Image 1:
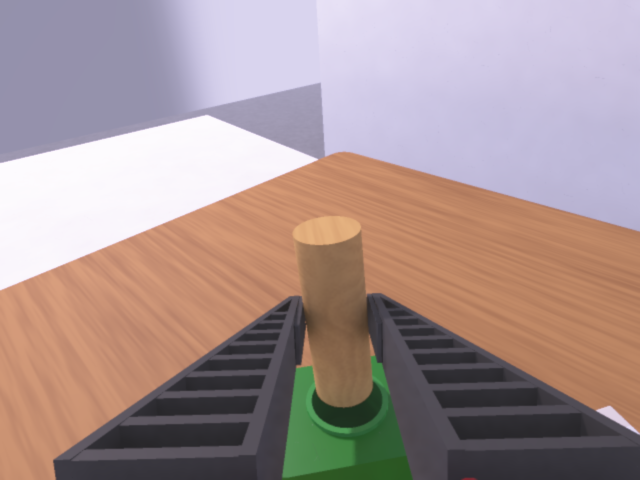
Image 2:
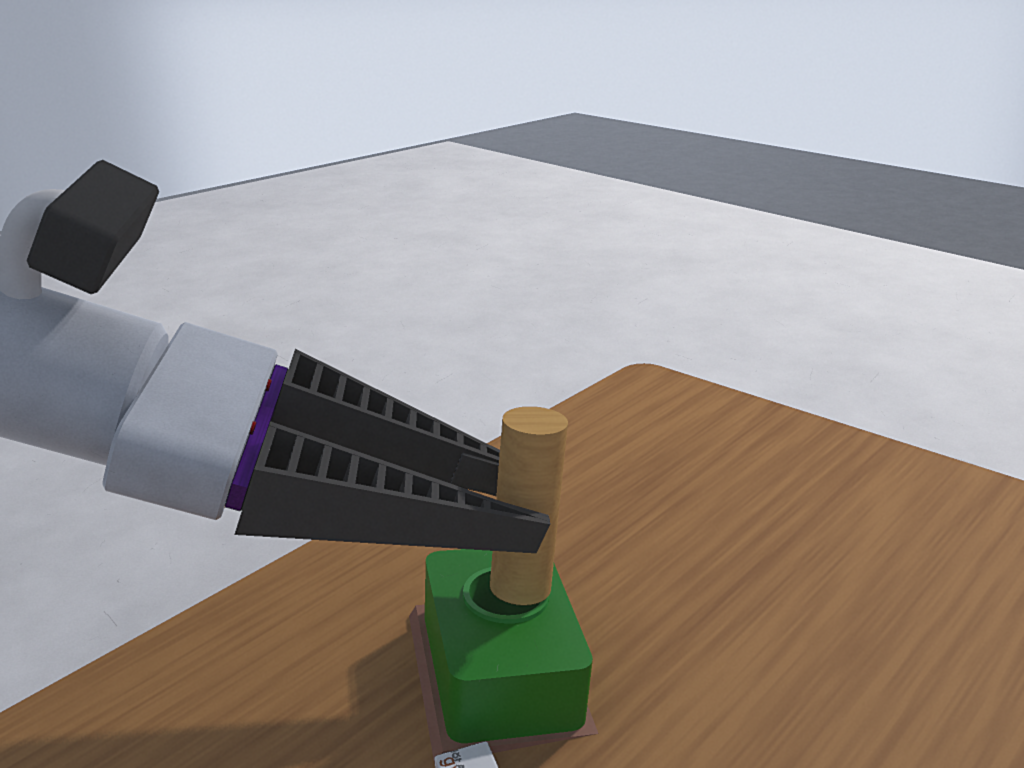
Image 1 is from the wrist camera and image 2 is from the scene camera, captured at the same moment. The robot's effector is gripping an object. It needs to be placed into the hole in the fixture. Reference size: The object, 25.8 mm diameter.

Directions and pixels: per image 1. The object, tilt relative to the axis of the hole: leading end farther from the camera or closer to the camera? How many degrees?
1° closer

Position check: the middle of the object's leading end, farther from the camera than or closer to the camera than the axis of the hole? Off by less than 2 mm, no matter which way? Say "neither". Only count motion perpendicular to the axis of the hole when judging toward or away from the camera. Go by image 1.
farther

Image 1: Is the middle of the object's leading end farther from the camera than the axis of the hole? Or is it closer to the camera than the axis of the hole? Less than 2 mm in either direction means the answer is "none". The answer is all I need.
farther

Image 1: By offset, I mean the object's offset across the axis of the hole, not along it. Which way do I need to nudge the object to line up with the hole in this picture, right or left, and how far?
Right, 0.8 mm
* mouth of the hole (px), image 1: (346, 398)
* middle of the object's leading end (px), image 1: (344, 384)
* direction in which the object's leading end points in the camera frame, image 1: [0.11, 0.90, 0.43]
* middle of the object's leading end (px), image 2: (520, 586)
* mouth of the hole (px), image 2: (506, 591)
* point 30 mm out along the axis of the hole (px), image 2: (510, 531)
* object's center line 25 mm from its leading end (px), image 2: (525, 535)
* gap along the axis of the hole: 2.1 mm
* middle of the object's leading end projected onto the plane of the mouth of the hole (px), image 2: (520, 590)
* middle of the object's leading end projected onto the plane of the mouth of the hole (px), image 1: (344, 388)

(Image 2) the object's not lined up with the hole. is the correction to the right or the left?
to the left

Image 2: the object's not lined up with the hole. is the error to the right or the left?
to the right
